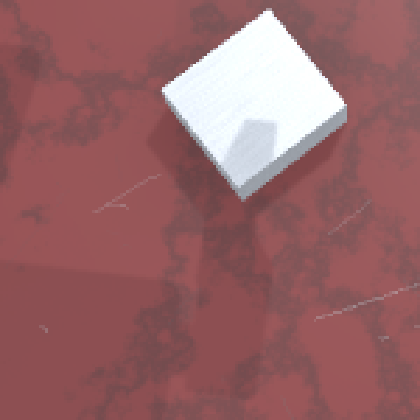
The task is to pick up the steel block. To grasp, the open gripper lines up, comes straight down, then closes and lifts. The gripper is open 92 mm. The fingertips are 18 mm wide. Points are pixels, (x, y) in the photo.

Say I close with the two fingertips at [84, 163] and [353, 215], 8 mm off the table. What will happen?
A finger catches its edge, and pushes it aside.
